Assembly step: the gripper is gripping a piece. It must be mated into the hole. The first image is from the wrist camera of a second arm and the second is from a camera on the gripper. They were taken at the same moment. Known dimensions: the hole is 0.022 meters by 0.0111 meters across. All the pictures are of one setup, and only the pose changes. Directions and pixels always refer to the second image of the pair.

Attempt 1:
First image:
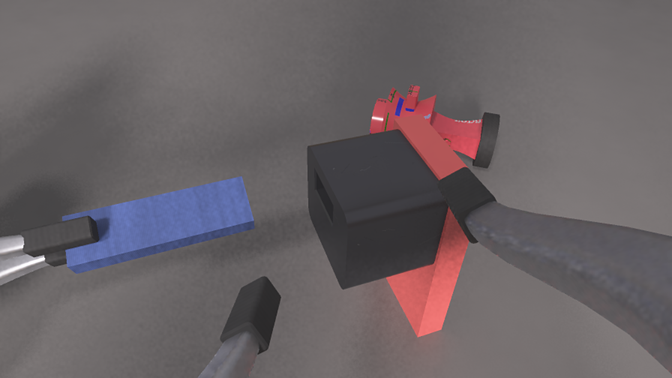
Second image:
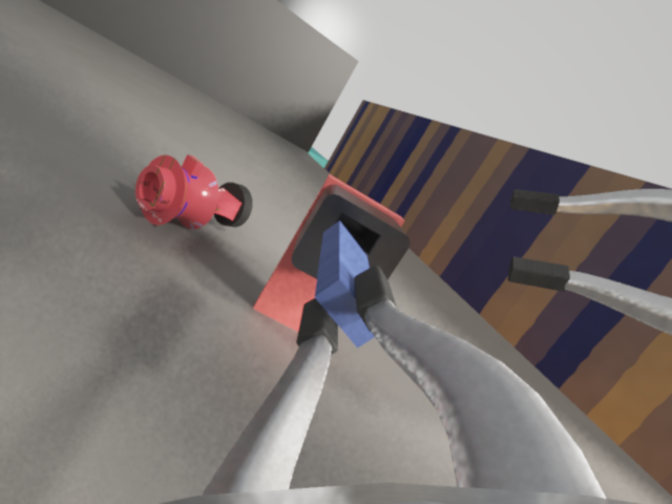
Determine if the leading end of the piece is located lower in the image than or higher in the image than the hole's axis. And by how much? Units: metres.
0.0031 m higher

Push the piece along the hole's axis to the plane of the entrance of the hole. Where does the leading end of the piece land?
[343, 228]

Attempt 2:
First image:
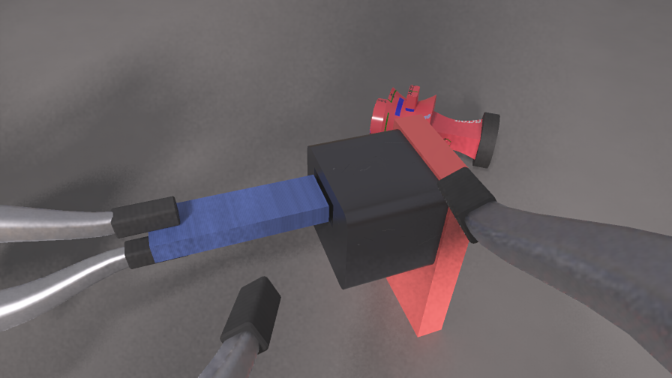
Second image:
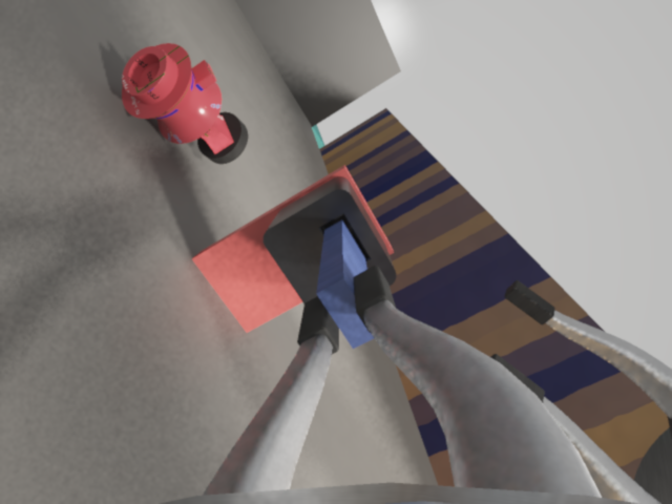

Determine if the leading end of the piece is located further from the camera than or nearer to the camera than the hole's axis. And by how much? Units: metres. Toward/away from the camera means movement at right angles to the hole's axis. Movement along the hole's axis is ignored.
0.0000 m

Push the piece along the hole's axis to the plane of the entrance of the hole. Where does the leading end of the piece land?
[345, 243]

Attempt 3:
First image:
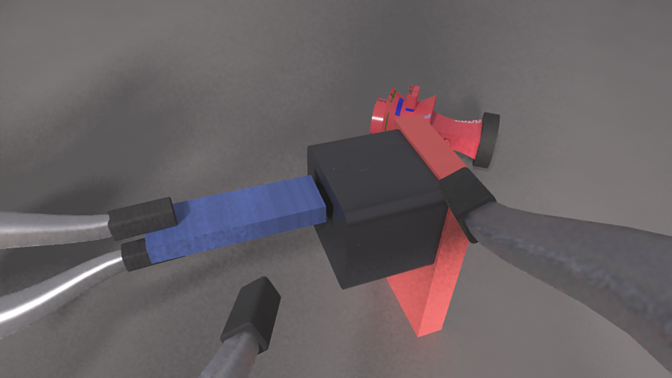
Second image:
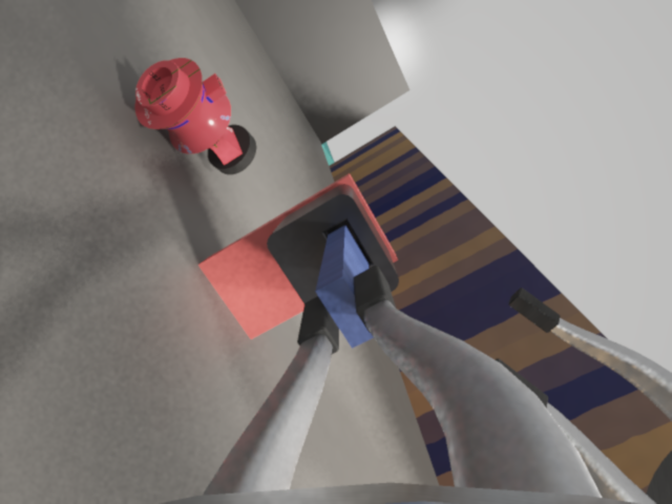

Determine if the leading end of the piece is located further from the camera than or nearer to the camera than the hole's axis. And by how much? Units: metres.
0.0001 m nearer

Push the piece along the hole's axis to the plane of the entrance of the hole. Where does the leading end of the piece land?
[348, 248]
